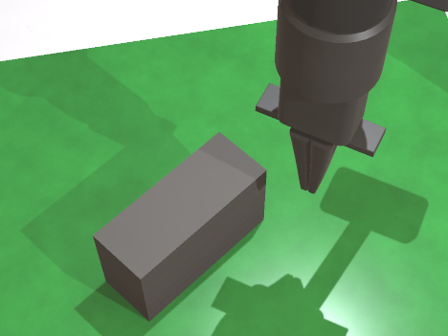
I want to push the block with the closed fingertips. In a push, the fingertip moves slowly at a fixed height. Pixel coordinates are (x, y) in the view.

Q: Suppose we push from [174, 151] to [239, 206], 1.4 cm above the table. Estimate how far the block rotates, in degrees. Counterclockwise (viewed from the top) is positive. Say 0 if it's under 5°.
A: -32
